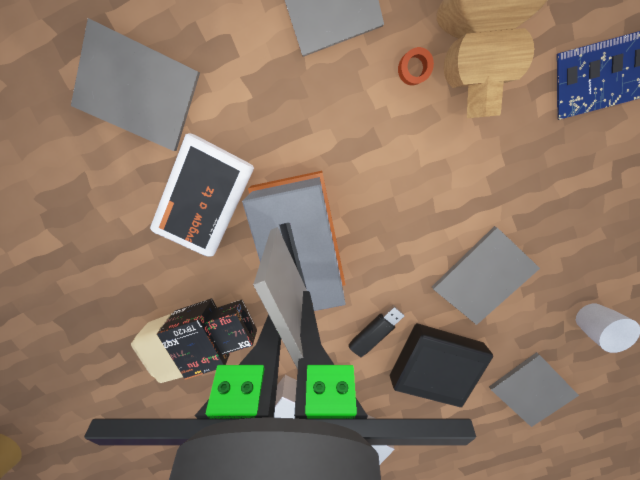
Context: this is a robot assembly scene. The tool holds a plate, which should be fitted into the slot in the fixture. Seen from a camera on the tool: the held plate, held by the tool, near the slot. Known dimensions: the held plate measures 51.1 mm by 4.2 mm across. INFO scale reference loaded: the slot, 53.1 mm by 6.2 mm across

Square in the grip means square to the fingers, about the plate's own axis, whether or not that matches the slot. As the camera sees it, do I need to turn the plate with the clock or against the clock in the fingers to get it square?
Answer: with
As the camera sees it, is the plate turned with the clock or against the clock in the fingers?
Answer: against
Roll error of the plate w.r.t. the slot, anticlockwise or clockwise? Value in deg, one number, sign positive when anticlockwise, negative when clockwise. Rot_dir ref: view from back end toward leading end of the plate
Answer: +9.4
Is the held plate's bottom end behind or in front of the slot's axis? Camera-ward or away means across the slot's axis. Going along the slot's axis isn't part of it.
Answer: In front
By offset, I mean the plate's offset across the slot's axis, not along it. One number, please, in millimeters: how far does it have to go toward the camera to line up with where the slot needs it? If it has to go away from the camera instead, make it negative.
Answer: -2.7 mm
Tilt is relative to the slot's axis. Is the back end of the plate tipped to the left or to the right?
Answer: right
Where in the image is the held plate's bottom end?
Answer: (292, 268)
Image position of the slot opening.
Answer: (295, 265)
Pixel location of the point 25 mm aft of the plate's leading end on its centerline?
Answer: (291, 289)
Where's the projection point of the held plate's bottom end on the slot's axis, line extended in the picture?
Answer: (293, 272)
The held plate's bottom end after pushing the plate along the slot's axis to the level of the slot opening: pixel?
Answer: (293, 260)
